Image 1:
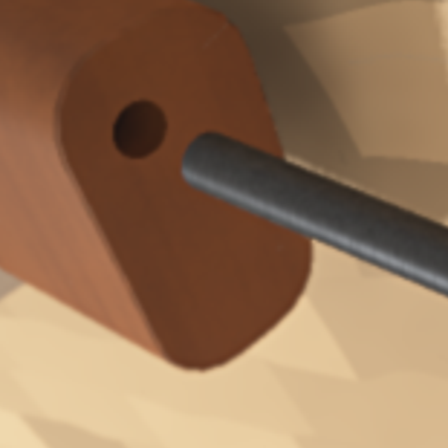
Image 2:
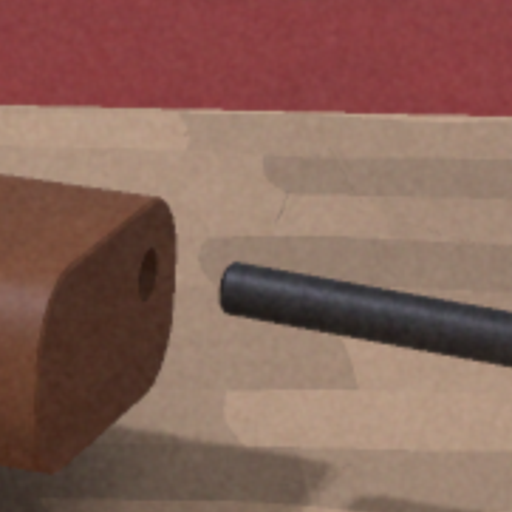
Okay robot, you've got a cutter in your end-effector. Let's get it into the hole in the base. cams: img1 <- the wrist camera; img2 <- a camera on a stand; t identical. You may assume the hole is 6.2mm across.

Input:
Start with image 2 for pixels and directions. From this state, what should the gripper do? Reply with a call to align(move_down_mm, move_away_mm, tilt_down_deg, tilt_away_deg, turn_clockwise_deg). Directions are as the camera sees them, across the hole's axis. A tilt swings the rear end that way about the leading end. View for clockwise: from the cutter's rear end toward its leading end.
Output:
align(0.0, 0.0, -2, -1, 0)

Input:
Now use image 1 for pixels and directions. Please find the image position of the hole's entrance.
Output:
(140, 129)

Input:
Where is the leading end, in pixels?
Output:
(203, 158)

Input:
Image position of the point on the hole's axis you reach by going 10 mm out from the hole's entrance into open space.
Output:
(209, 162)

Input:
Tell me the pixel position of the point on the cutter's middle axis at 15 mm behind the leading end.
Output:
(318, 207)

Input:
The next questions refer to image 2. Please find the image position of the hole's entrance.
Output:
(147, 274)

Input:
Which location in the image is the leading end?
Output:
(225, 287)

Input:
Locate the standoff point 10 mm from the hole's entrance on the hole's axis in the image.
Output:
(233, 288)

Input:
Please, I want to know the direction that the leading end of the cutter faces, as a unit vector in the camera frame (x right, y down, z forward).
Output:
[-0.87, -0.16, 0.46]

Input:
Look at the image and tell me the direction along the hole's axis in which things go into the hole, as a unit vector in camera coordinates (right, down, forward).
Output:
[-0.87, -0.14, 0.48]

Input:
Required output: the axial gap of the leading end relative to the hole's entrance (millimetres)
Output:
9.1

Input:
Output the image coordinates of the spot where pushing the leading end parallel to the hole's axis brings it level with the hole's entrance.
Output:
(147, 275)

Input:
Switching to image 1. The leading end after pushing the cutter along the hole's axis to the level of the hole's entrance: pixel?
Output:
(140, 129)
